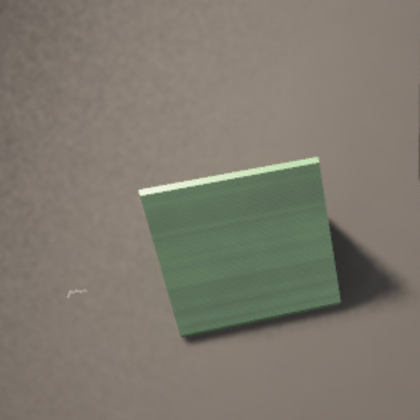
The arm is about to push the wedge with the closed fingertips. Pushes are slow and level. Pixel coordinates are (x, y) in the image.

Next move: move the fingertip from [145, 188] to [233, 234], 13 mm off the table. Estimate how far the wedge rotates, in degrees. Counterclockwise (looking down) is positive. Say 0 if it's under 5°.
27
